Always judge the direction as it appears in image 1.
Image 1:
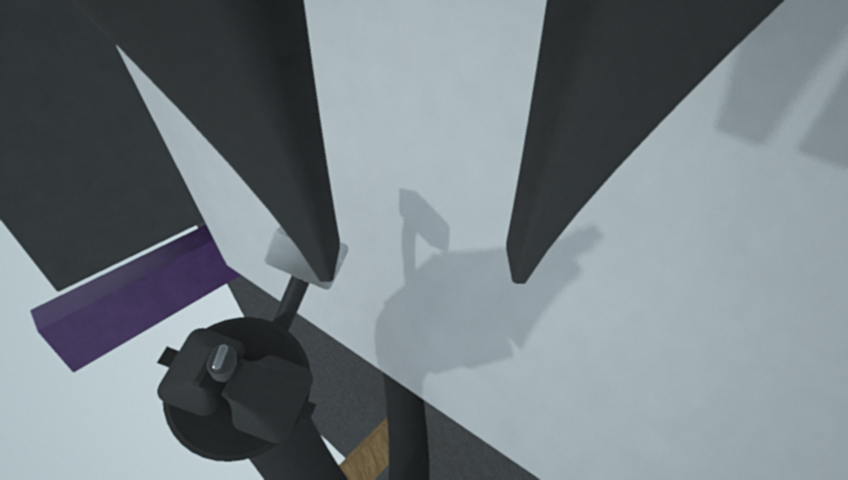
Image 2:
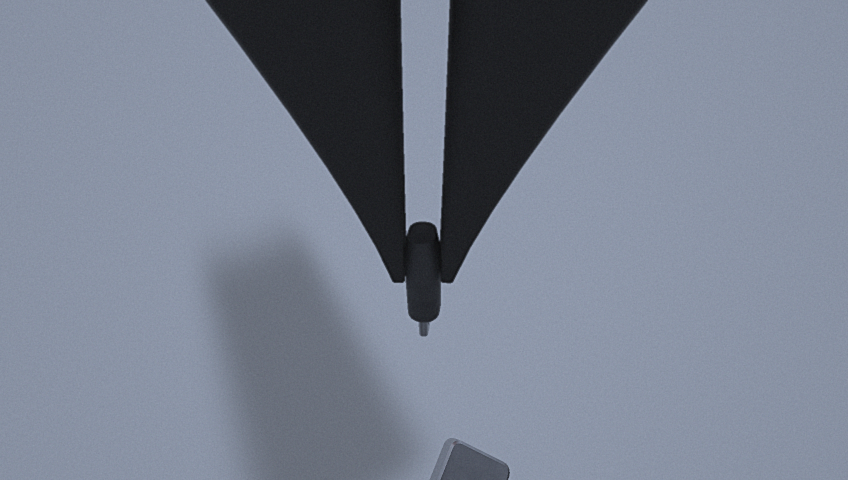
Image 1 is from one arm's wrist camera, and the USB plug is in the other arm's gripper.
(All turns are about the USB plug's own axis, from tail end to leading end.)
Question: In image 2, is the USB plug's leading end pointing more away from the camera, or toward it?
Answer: Away
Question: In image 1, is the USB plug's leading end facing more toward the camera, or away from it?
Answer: Toward
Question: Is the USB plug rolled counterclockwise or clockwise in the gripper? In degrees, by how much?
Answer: Counterclockwise, 8.8 degrees
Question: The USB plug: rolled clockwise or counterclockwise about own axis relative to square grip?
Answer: Counterclockwise
